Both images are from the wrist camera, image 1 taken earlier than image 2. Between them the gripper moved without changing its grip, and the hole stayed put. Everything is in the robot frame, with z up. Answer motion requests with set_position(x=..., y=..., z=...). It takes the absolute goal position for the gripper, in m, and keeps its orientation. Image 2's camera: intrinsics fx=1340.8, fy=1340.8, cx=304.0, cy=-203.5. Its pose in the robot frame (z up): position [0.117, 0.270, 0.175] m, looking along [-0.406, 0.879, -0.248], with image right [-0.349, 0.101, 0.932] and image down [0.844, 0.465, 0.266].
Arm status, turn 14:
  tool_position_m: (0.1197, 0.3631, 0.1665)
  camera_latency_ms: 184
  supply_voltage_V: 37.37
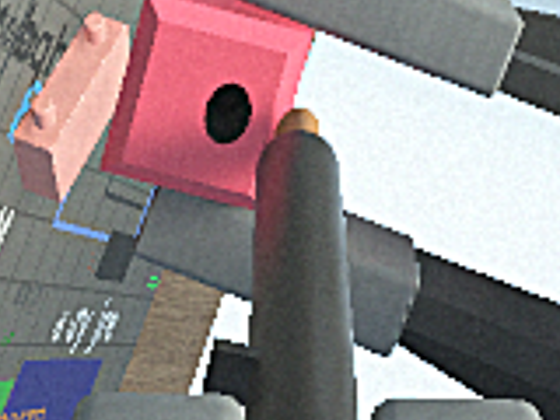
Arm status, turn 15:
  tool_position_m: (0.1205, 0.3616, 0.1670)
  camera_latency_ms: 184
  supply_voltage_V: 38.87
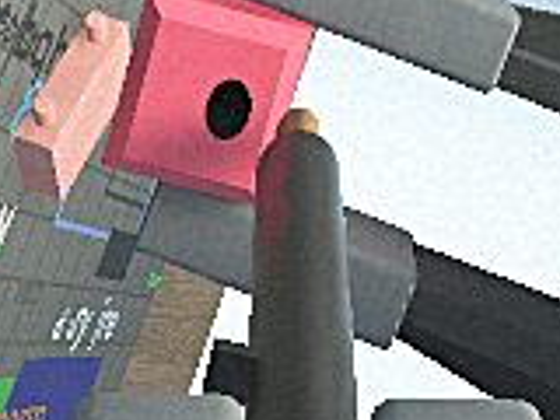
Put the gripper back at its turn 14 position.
set_position(x=0.1197, y=0.3631, z=0.1665)
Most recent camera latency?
184 ms
